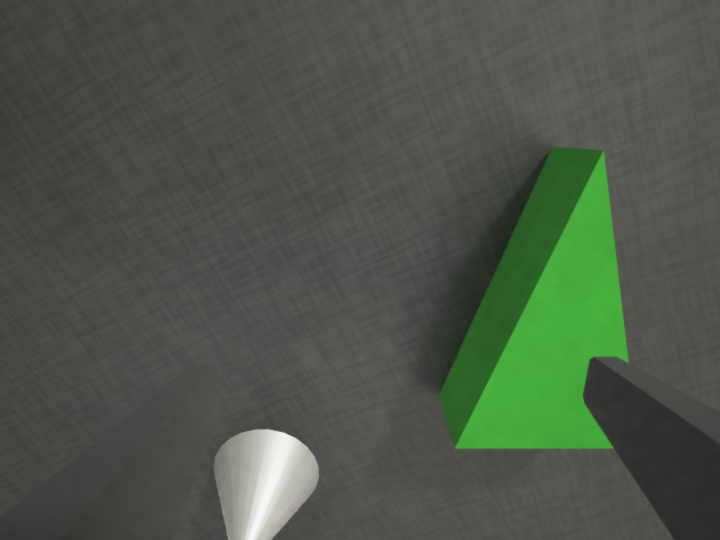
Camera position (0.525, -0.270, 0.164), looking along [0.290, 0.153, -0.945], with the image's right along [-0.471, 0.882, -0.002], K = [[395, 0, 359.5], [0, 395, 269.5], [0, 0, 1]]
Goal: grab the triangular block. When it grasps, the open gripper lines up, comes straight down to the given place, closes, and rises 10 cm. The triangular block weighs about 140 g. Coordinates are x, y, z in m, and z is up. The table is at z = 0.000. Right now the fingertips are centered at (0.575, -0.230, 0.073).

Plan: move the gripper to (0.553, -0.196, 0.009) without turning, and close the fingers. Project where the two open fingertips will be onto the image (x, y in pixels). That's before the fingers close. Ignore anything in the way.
(366, 287) and (601, 282)

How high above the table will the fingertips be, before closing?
0.009 m

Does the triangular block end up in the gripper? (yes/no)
yes

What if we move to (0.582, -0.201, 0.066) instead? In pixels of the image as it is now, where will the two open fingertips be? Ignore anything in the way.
(310, 426) and (635, 420)

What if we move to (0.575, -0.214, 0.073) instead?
(275, 408) and (633, 401)

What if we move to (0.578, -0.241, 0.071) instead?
(180, 374) and (541, 367)
